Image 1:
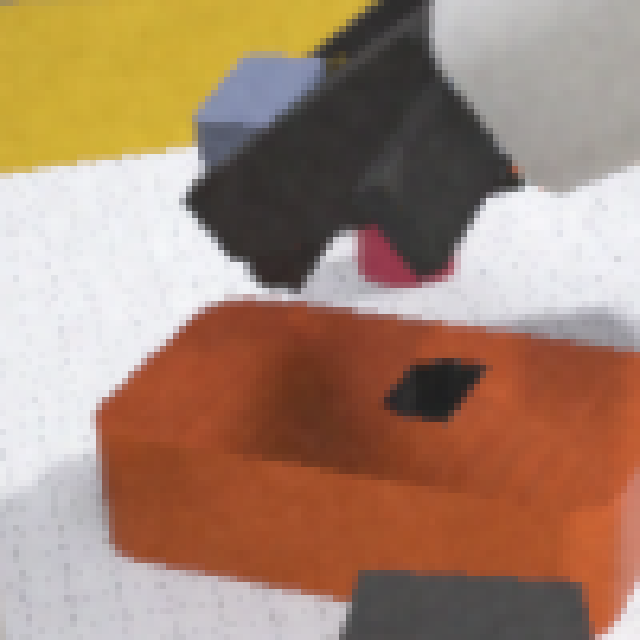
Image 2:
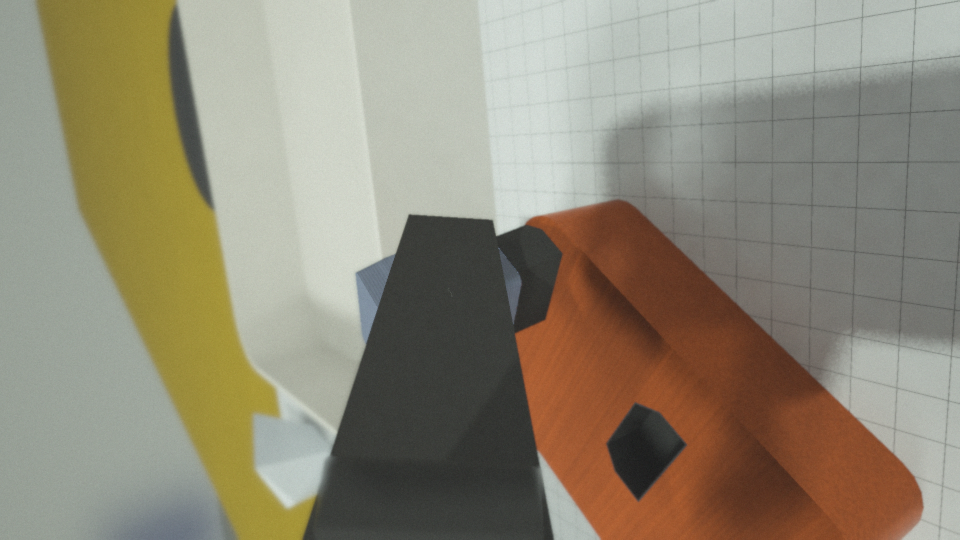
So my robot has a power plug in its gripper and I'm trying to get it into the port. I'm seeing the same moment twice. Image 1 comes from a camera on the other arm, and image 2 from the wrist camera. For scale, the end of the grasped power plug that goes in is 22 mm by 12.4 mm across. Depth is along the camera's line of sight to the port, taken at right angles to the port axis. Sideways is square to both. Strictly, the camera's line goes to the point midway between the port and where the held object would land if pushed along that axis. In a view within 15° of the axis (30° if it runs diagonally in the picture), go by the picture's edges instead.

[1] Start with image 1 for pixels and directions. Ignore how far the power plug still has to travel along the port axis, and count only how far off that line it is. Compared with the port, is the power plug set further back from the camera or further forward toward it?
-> Further back
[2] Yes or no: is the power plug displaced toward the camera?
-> No
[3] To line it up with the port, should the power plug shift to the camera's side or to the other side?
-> the camera's side
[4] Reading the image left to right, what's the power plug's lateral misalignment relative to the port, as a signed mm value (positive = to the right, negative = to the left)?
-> -24.5 mm
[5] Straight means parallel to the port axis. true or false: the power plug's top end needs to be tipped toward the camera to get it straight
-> false
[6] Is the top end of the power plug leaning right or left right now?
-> Left
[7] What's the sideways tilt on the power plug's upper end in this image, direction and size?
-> Left, 7°
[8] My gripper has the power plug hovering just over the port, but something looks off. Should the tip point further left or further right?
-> Further left.
